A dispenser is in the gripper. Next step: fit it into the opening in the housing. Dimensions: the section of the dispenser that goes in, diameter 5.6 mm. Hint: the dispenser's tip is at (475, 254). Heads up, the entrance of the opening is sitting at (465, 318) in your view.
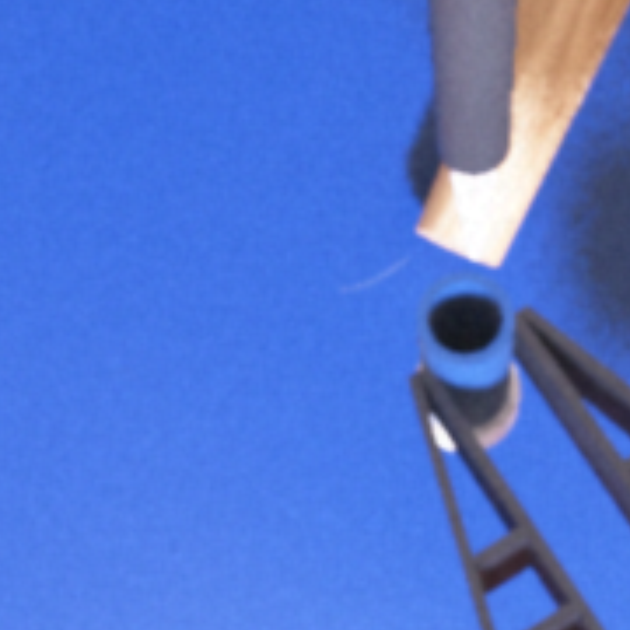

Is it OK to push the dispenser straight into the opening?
Yes. It's lined up and straight, so push it straight in.
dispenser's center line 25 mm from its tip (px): (474, 177)
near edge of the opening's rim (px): (465, 354)
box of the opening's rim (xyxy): [427, 282, 503, 354]
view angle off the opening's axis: 18°
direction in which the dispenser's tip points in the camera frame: [0.00, 0.36, 0.93]
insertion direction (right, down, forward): [0.00, 0.37, 0.93]
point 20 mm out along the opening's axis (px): (464, 269)
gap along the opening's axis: 26 mm
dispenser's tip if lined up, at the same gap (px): (463, 254)
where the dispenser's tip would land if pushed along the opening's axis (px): (475, 318)
